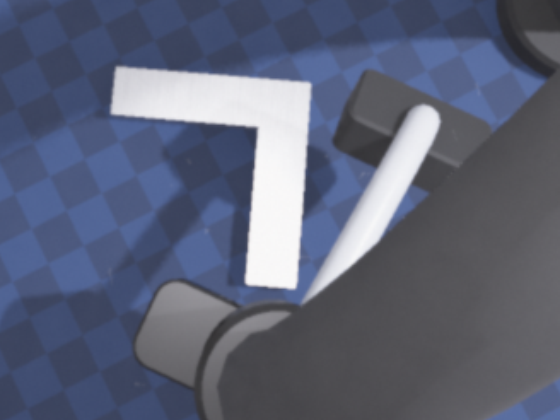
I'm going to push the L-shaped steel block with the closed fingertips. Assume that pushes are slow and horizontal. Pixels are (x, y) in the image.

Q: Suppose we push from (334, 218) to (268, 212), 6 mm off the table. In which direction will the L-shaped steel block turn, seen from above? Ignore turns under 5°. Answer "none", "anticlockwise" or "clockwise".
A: clockwise
